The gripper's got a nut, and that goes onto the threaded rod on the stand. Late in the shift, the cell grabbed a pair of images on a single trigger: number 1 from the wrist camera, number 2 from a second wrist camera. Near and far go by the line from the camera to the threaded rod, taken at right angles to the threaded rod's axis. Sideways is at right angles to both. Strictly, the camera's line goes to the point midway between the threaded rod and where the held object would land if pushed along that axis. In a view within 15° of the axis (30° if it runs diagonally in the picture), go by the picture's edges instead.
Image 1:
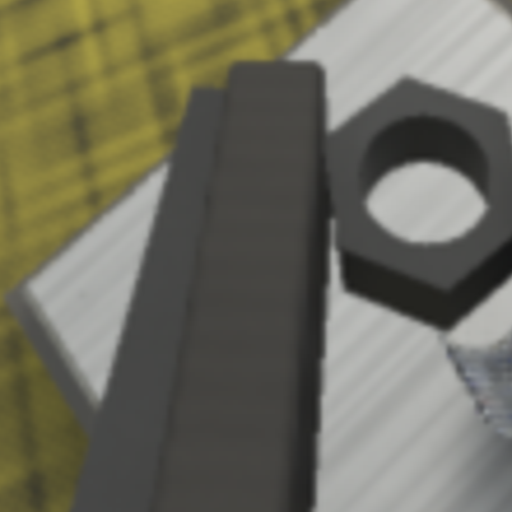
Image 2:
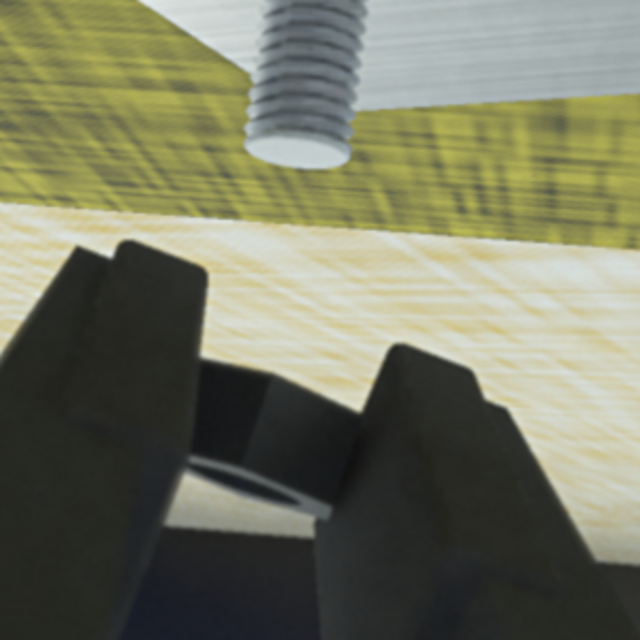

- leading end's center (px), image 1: [426, 224]
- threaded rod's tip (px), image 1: [476, 298]
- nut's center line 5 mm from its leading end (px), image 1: [425, 190]
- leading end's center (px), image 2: [273, 392]
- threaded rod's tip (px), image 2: [296, 153]
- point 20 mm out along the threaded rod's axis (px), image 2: [264, 427]
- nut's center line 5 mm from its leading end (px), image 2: [250, 459]
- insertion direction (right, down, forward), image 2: [0.12, -0.99, 0.10]
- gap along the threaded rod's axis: 0.018 m
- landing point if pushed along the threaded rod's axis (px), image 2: [303, 143]
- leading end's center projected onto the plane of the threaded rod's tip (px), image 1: [478, 335]

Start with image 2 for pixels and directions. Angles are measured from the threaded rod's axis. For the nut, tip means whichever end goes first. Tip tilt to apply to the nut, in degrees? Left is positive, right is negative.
+12°

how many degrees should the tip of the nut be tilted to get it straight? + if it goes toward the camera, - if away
+2°

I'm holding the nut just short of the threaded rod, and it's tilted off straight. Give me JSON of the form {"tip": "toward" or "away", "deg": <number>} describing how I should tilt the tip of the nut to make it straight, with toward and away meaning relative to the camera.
{"tip": "toward", "deg": 2}

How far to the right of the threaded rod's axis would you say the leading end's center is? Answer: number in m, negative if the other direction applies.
0.000

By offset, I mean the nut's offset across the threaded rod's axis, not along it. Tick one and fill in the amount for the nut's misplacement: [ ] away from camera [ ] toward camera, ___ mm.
Toward camera, 3 mm

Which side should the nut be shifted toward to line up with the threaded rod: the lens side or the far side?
the far side

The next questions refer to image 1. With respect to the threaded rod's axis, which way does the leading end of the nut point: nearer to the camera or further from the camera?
further

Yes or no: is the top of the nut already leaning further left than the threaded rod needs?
no
